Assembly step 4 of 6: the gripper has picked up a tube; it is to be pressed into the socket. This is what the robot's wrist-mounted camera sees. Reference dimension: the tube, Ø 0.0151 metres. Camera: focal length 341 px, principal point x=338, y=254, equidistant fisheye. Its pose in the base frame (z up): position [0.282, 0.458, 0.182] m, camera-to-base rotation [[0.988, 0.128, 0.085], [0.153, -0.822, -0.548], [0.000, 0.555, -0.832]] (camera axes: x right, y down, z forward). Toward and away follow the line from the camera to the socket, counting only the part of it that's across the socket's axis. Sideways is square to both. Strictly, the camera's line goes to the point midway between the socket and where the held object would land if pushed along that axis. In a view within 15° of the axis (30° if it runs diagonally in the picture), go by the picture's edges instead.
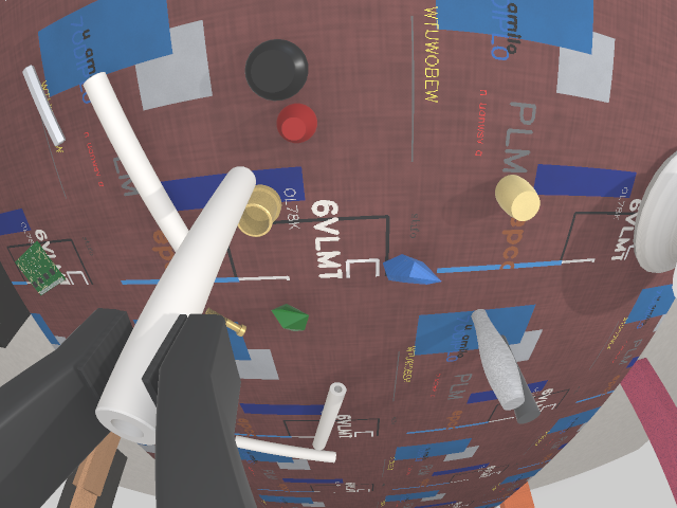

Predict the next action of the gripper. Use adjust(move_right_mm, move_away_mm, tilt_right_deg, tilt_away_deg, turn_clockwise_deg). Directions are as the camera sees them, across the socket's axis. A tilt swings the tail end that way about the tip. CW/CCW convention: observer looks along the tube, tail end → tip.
adjust(15.9, 21.3, -2, 1, 0)
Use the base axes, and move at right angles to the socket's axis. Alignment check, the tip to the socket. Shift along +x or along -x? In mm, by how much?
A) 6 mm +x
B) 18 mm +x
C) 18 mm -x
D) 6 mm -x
A
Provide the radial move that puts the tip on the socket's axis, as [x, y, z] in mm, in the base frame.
[5.7, -26.0, 0.0]
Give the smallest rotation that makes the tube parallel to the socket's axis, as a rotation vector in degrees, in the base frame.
[0, -2, 0]
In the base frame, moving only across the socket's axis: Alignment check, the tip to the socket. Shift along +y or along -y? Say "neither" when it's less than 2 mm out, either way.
-y
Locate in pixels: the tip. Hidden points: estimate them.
x=240, y=180
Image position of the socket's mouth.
x=253, y=221
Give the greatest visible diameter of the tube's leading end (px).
30 px
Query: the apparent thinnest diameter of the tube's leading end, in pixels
28 px
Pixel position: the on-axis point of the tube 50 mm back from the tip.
x=212, y=232
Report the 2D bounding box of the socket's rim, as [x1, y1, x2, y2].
[238, 206, 269, 234]
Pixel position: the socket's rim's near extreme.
x=260, y=208
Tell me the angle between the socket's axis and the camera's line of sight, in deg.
31.2°
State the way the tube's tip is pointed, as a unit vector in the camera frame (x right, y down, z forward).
[-0.04, -0.56, 0.83]
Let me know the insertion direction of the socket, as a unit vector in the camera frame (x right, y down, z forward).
[0.00, -0.55, 0.83]
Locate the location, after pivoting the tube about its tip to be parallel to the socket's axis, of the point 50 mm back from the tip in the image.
x=207, y=232
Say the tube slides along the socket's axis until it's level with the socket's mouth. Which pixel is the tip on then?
x=244, y=175
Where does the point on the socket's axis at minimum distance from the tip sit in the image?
x=250, y=228
